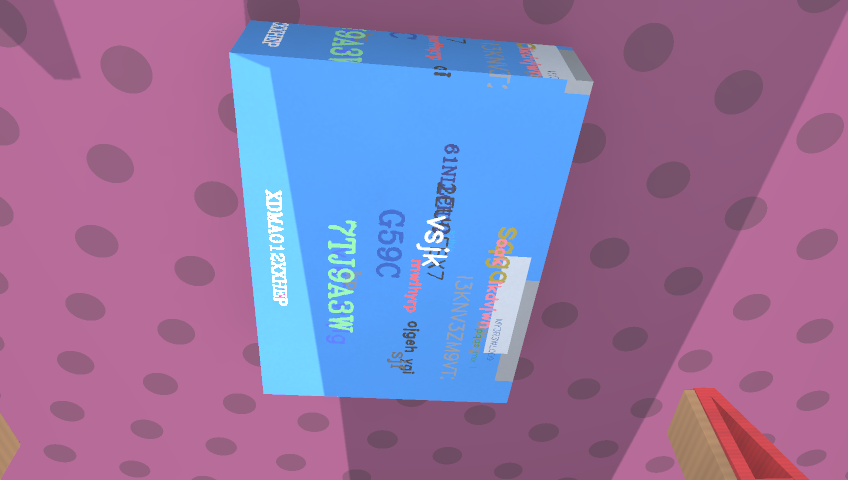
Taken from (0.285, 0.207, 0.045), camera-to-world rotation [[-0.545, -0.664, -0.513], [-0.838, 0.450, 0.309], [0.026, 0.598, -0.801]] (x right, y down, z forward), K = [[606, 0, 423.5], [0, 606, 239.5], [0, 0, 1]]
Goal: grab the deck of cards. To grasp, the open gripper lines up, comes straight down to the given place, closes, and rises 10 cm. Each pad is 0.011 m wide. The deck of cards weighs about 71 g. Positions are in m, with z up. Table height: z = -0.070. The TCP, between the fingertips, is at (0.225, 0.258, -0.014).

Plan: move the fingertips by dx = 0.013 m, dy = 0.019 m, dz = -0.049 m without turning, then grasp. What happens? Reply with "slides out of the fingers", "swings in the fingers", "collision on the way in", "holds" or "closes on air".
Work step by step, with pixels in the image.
Open fingertips: (19, 234) and (494, 230)
Their height above the table: 0.007 m
Way in: a finger hits the deck of cards at (499, 275).
Answer: collision on the way in

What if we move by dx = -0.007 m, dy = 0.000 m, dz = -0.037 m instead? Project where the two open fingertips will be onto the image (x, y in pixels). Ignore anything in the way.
(134, 289) and (623, 284)

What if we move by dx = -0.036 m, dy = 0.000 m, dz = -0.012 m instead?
(202, 461) and (710, 452)
